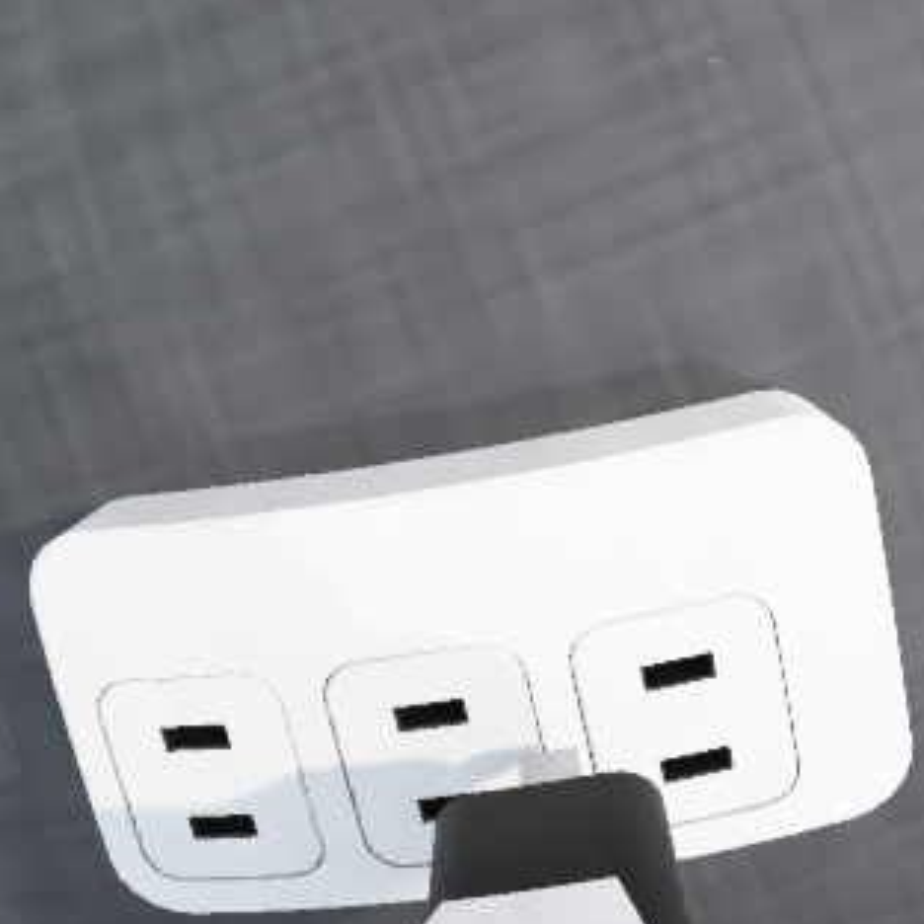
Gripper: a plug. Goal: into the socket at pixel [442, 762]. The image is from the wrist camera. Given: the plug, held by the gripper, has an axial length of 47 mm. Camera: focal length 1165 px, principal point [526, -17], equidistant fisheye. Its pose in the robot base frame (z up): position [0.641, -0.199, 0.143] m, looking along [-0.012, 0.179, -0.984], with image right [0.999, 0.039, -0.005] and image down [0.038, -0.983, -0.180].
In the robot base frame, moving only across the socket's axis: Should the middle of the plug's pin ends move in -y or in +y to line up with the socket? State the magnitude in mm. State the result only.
+y, 2.1 mm
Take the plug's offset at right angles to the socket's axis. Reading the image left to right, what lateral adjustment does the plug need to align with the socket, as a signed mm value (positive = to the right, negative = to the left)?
-13.2 mm
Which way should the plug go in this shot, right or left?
It should go left.
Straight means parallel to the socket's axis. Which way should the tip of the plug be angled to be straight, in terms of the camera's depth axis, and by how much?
Away from the camera, 6°
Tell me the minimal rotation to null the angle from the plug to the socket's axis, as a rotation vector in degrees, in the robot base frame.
[-6, -1, 0]
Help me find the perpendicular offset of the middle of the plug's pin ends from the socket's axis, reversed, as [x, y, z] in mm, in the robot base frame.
[-13.2, 2.1, 0.0]
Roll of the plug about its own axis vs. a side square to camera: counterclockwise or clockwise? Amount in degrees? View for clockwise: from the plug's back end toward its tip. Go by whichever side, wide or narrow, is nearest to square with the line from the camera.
counterclockwise, 7°
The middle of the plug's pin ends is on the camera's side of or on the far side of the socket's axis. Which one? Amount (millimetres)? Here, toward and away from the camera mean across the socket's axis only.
far side, 1.9 mm
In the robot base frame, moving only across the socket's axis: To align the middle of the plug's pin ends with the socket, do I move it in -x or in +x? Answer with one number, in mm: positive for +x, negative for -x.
-13.2
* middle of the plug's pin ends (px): [560, 797]
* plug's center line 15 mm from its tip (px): [566, 878]
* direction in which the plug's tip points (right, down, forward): [-0.01, 0.07, 1.00]
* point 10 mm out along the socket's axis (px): [436, 803]
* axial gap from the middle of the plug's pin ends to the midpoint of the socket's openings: 3.7 mm
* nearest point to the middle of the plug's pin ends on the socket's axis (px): [440, 776]
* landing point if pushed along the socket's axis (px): [559, 782]
